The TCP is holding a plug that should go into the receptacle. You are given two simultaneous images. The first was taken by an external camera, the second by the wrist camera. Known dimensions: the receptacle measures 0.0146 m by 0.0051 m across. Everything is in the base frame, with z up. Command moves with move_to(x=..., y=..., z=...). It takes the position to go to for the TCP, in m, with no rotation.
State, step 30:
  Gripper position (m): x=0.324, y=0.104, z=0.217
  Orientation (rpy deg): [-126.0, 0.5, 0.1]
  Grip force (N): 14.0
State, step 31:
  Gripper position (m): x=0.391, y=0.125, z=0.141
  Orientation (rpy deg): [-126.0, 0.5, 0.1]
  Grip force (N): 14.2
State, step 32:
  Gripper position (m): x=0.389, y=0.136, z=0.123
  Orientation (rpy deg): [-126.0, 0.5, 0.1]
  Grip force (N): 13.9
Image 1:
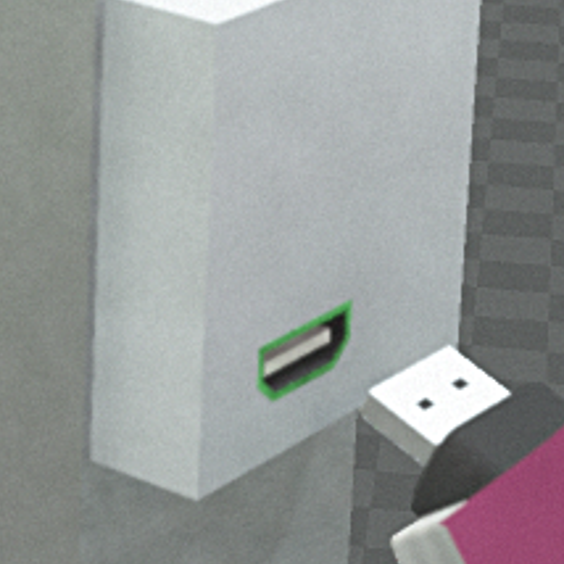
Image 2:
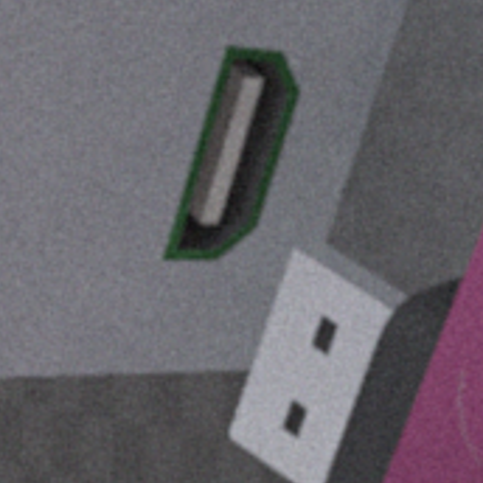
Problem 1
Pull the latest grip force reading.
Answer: 13.9 N
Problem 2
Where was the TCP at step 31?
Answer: x=0.391, y=0.125, z=0.141
